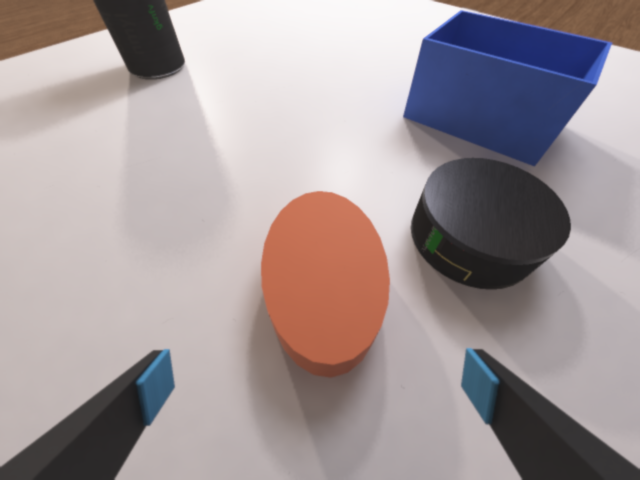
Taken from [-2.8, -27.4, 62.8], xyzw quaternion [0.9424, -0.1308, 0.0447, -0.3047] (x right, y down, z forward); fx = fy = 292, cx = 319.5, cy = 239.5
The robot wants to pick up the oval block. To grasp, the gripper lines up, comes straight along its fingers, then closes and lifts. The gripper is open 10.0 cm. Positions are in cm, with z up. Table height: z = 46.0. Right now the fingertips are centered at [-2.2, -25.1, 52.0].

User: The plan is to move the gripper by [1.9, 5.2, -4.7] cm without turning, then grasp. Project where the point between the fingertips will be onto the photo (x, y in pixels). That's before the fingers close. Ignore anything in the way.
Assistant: [324, 285]

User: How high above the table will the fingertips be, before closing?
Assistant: 1.3 cm

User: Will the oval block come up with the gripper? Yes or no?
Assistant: Yes

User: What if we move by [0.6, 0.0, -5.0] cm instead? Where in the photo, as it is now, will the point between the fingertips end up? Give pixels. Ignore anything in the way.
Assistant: [330, 387]

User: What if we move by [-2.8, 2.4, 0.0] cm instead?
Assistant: [228, 324]

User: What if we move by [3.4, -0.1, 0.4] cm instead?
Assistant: [412, 338]

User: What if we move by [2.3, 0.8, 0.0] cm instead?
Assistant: [370, 327]
